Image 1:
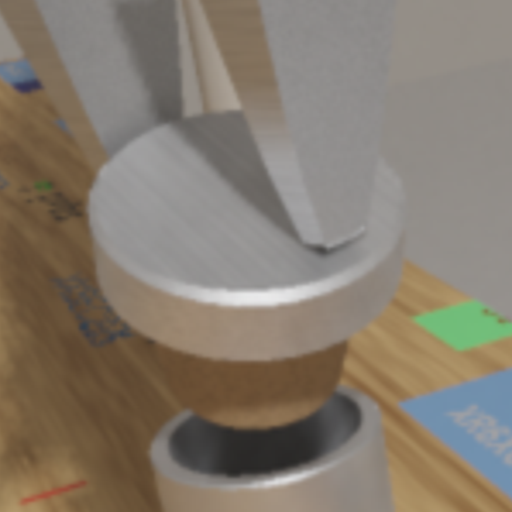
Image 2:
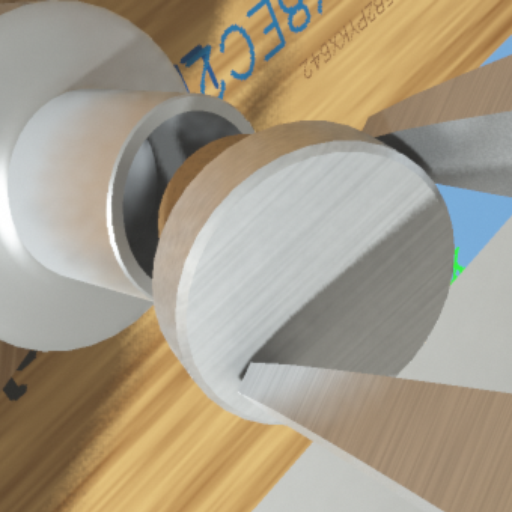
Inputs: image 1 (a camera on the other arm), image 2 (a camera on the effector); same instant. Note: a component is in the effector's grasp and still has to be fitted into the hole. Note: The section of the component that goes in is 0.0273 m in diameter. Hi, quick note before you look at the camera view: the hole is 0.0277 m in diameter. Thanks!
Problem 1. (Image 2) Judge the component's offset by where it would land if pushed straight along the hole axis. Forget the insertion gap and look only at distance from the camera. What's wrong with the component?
Too close to the camera.

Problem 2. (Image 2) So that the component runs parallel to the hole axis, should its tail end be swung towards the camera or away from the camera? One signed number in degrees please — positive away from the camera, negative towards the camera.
16.0

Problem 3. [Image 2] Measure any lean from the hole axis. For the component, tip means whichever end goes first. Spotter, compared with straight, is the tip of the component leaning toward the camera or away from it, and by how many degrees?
Away from the camera, 16.0°

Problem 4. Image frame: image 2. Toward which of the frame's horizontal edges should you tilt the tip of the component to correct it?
Toward the bottom edge
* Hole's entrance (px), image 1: (265, 429)
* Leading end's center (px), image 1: (254, 364)
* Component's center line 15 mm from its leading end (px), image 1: (251, 279)
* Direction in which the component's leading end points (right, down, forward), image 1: [-0.06, 0.68, 0.73]
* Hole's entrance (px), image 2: (196, 203)
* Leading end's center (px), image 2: (236, 214)
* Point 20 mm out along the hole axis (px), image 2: (288, 218)
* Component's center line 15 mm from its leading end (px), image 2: (279, 254)
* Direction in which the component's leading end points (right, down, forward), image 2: [-0.37, -0.45, 0.81]
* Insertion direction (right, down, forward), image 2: [-0.66, -0.21, 0.72]
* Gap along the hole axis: 10.3 mm
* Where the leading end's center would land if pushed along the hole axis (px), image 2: (190, 206)
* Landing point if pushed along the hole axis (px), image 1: (267, 432)
